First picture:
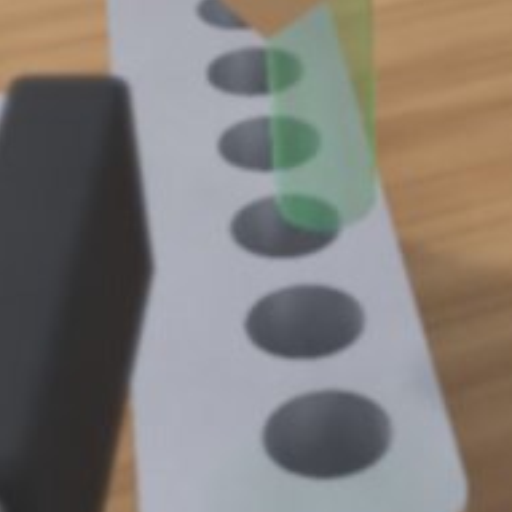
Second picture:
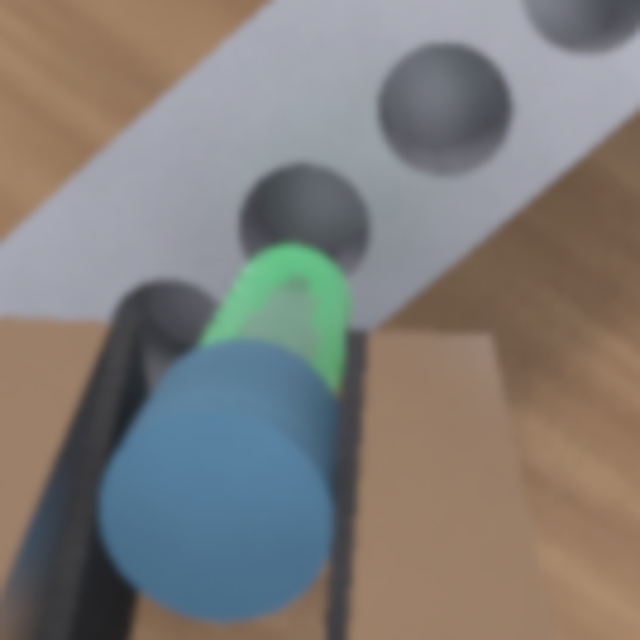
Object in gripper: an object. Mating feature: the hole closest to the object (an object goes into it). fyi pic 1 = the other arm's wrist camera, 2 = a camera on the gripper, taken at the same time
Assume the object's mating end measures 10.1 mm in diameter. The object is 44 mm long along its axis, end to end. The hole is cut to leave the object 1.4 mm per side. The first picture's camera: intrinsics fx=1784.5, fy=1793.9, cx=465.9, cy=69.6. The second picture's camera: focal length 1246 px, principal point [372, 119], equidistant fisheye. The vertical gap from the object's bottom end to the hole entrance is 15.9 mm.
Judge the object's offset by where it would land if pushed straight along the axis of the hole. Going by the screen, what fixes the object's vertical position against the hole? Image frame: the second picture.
Bring it higher

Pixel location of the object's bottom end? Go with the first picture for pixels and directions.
[326, 204]

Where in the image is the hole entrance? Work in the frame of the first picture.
[305, 321]

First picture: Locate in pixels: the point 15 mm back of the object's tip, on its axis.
[321, 76]

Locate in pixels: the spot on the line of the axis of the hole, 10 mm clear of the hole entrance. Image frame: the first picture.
[301, 244]

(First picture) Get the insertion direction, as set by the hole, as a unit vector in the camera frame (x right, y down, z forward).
[-0.01, 0.86, 0.50]

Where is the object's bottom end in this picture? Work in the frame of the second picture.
[292, 301]

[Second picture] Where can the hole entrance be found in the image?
[303, 229]

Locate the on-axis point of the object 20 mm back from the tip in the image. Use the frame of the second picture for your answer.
[266, 374]

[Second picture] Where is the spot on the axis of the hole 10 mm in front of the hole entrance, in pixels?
[294, 251]

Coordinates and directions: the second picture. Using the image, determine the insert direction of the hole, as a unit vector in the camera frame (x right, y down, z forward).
[0.03, -0.11, 0.99]

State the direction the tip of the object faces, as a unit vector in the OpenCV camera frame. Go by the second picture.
[0.03, -0.11, 0.99]

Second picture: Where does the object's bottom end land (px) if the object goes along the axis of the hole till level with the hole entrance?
[306, 259]

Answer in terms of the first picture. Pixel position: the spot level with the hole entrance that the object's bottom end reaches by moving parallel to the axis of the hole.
[330, 328]
